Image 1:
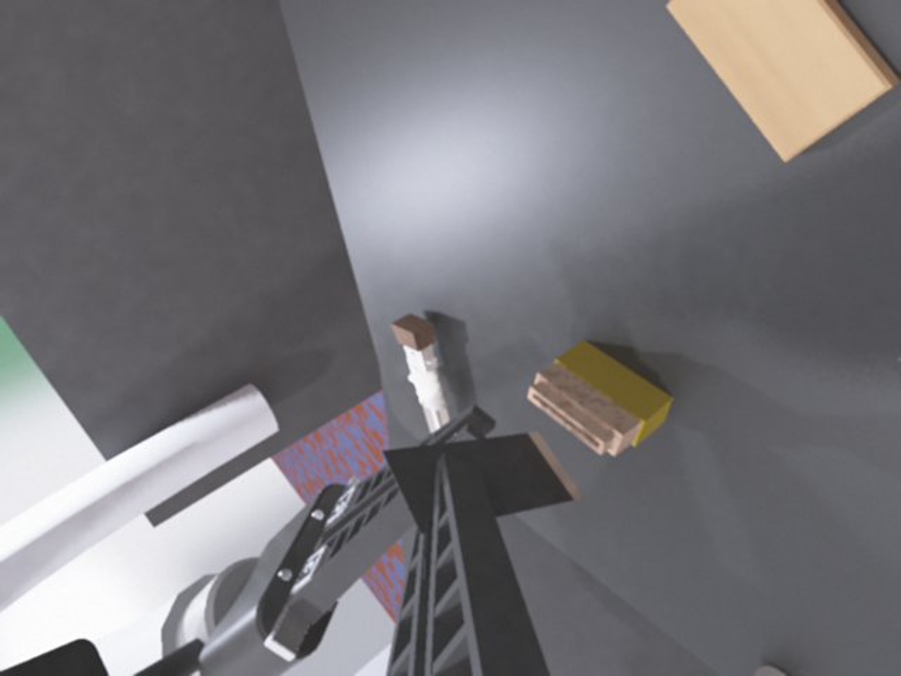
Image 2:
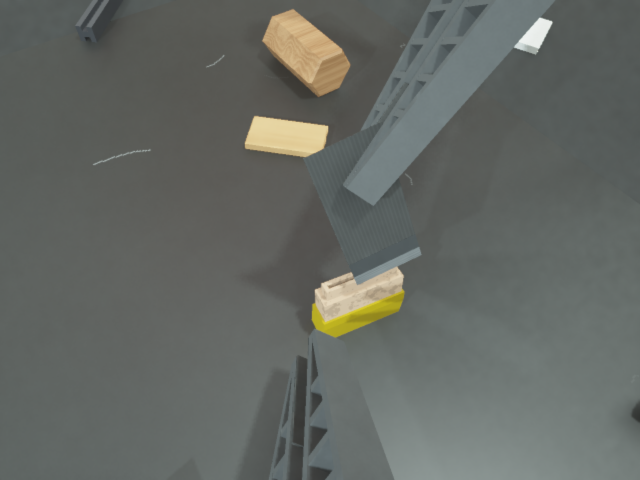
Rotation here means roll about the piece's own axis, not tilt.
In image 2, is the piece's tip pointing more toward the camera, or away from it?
Away
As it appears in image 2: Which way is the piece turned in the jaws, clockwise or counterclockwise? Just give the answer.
Clockwise
